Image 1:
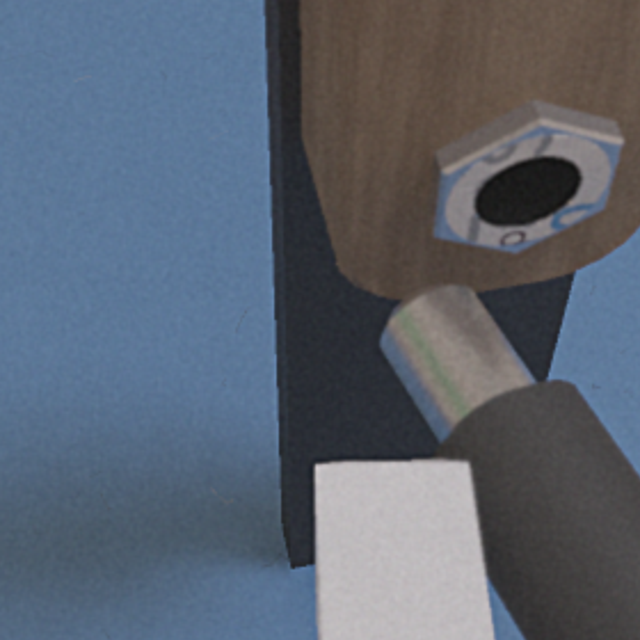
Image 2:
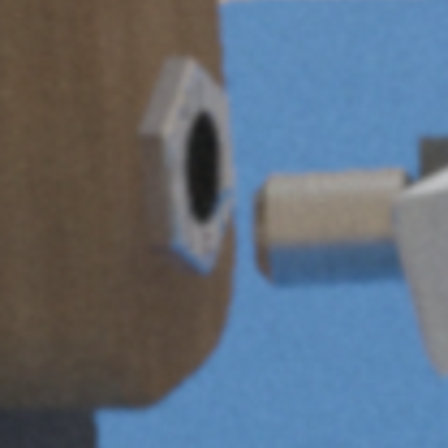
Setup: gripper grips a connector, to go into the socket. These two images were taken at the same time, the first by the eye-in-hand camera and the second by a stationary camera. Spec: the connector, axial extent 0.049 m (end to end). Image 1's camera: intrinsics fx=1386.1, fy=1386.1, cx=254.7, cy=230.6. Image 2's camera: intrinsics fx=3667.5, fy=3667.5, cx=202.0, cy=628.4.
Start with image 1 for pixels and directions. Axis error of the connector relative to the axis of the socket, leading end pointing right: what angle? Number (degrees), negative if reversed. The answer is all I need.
-13
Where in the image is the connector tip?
[420, 310]
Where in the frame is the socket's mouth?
[527, 192]
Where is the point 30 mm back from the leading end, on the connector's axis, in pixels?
[614, 604]
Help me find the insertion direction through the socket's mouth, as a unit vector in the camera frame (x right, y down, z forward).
[-0.19, -0.78, 0.60]
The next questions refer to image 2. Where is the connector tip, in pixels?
[255, 233]
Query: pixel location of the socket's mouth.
[203, 167]
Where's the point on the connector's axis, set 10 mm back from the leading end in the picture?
[375, 226]
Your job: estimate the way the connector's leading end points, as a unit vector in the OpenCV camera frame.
[-0.99, 0.04, 0.11]
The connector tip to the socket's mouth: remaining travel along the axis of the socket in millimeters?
8.7 mm
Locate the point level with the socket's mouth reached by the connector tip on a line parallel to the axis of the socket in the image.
[158, 232]
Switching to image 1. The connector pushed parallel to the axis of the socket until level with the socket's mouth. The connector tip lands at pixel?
[395, 233]
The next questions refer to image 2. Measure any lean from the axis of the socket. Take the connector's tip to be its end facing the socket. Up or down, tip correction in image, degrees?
Up 4°
